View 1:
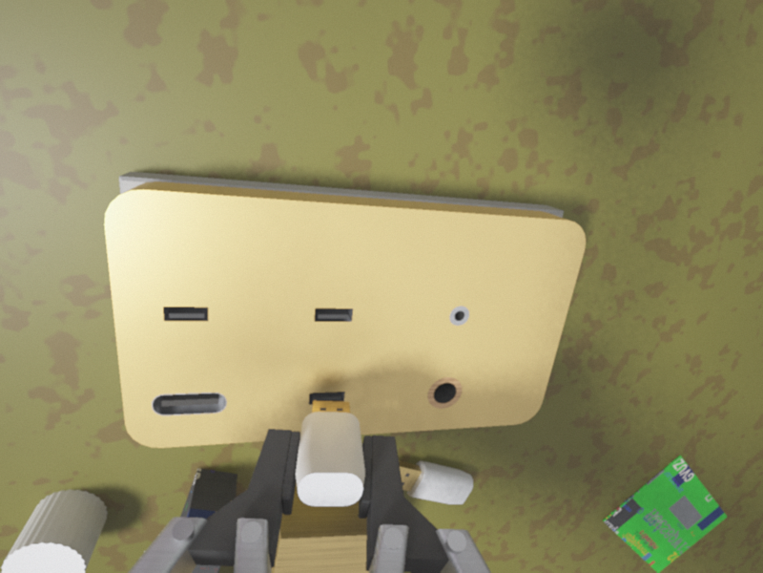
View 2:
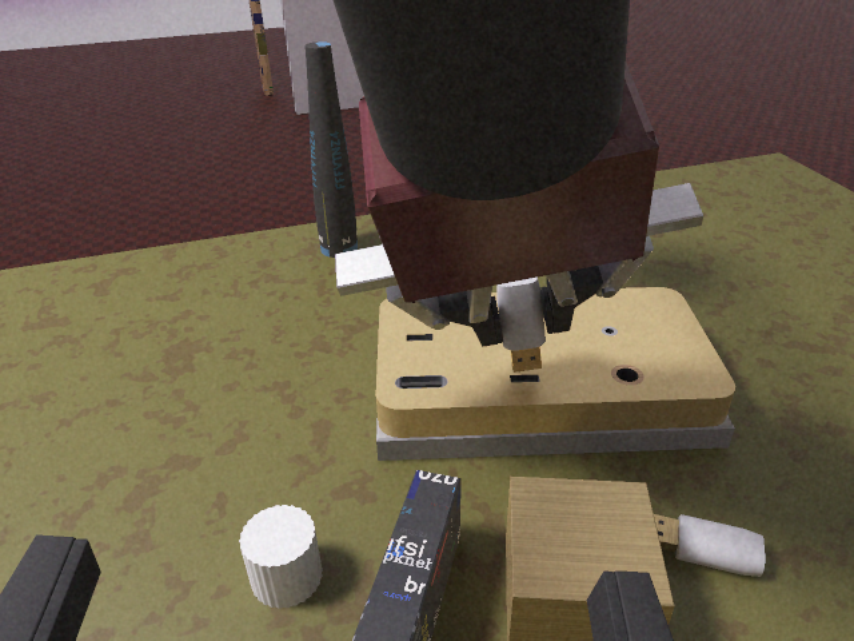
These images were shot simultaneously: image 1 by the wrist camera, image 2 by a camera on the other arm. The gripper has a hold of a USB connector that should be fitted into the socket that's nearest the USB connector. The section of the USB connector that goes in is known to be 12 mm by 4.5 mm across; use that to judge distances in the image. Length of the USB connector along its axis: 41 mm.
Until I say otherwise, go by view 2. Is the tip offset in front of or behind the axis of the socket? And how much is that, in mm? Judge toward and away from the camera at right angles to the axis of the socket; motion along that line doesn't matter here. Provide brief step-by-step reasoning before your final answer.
View 2: tip at (527,367), socket at (524,378)
View 1: tip at (331,407), socket at (326,398)
Let g be the gap along the axis, d the offset away from view 2's camera, and s the offset to the right in view 2
s ≈ 0.6 mm
In view 2 it looks 4.5 mm out along the axis: 0.77 g + 0.64 d = 4.5
In view 1 it looks 3.2 mm out along the axis: 0.58 g - 0.74 d + 0.34 s = 3.2
Solving: g = 5.6 mm, d = 0.3 mm
So: Behind, 0.3 mm
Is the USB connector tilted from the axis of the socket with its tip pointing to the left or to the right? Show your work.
Tip at (527,367)
30 mm back along its center line: (520,304)
If it were straight, that would be at (532,308)
The difference has a component of 12.4 px to the left
At about 2.56 px/mm, that's 12.4 / 2.56 = 4.8 mm
Its back end leans asin(4.8 / 30) = 9° that way, so its tip points to the right
So: Right
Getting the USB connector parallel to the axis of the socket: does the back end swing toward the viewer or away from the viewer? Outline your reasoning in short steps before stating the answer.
Tip at (527,367)
30 mm back along its center line: (520,304)
If it were straight, that would be at (532,308)
The difference has a component of 4.3 px away from the viewer
At about 1.43 px/mm, that's 4.3 / 1.43 = 3.0 mm
Its back end leans asin(3.0 / 30) = 6° that way, so its tip points toward the viewer
So: Toward
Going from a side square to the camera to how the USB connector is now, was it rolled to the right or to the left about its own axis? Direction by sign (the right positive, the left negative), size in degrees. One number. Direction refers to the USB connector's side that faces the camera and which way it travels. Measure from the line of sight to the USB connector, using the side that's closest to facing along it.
5
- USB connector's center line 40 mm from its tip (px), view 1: (330,487)
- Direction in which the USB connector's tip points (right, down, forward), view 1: [-0.11, -0.22, 0.97]
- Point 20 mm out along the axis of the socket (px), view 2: (527,340)
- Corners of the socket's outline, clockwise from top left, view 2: (509,375), (538,374), (540,381), (510,382)
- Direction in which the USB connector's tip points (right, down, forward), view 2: [0.16, 0.87, 0.47]
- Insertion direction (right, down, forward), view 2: [0.01, 0.81, 0.58]
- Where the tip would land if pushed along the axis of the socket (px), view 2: (526,378)
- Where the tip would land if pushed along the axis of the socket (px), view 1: (328,397)
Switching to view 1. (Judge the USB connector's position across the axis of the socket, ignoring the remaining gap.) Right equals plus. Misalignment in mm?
0.7 mm
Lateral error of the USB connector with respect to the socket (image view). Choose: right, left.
Right
